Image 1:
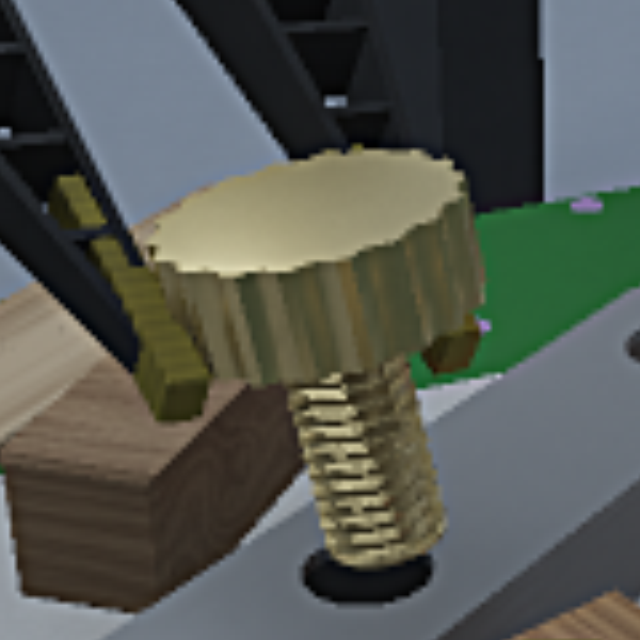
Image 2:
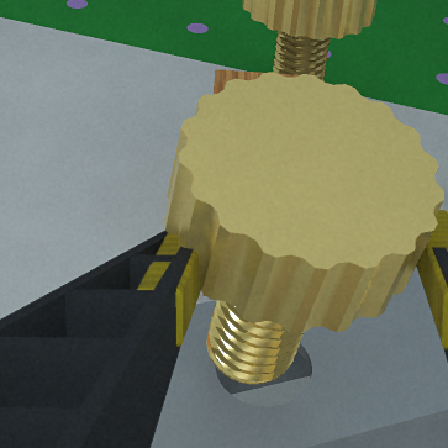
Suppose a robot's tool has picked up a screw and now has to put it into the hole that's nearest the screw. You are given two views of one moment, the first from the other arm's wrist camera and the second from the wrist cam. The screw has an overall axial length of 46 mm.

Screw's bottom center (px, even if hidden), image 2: (249,346)
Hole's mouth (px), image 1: (368,569)
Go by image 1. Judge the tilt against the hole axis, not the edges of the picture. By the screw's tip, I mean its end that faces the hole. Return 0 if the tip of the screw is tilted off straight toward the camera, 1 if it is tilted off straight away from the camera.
0
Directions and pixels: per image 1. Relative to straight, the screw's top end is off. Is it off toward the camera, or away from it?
away
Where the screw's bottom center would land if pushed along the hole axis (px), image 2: (248,361)
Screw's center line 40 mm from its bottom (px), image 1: (318,255)
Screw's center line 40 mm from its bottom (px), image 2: (304,190)
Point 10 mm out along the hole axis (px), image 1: (363,503)
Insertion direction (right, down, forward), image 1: [-0.03, 0.88, 0.46]
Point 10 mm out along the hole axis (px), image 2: (269,326)
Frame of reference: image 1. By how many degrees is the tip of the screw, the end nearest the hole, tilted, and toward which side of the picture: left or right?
9° to the right
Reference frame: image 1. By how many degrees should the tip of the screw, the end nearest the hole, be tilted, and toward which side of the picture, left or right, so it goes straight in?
9° to the left
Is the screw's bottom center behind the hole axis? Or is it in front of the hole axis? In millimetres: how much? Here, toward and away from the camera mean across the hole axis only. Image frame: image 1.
Behind, 0.8 mm
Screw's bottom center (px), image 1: (388,538)
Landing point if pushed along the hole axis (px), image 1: (389,564)
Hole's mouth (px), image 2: (264,365)
